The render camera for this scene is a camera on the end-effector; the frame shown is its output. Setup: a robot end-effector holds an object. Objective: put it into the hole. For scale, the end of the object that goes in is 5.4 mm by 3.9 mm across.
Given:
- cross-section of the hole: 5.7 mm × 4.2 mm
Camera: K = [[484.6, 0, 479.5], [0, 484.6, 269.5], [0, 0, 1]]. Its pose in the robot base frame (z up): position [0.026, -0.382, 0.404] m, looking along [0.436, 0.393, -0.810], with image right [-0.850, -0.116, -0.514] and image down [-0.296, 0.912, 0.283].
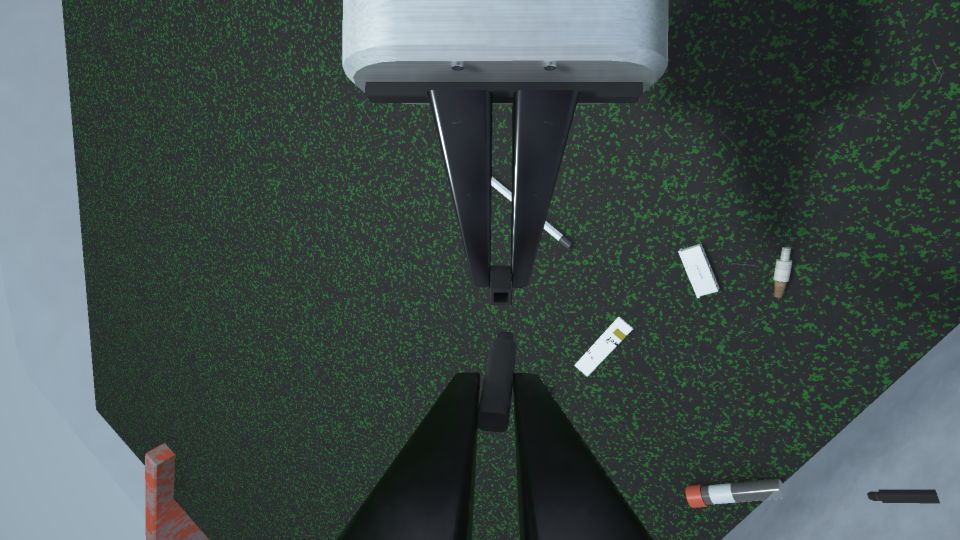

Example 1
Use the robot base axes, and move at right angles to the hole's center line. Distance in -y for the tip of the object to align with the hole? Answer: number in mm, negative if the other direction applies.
1.6

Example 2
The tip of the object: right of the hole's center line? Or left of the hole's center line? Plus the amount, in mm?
Right, 1.4 mm

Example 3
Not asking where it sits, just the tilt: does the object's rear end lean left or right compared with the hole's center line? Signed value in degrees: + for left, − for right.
6

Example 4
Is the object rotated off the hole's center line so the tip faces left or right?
Right

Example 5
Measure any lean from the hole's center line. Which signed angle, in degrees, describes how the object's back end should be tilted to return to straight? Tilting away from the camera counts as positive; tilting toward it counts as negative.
-4°

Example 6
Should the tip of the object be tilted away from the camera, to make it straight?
Yes

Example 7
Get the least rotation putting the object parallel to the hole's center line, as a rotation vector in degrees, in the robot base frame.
[4, -5, 2]

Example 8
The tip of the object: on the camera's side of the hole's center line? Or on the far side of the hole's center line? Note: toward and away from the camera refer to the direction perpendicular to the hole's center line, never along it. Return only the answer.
Far side

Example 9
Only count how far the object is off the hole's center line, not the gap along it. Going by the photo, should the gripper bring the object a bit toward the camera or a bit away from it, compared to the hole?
A bit toward the camera, 1.9 mm.

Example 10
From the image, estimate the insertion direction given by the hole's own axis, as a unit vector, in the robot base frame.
[0.49, 0.00, -0.87]

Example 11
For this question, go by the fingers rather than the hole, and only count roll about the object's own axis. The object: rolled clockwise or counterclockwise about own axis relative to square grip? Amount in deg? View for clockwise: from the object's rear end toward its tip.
0°

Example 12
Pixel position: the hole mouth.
(501, 297)

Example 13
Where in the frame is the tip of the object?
(506, 334)

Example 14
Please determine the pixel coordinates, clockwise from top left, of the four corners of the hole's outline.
(493, 292), (508, 292), (508, 302), (493, 302)

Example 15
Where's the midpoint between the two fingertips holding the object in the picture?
(496, 378)

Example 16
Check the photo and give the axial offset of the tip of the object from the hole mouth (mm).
24.1 mm

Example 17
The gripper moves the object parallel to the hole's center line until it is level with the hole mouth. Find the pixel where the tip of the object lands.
(504, 301)
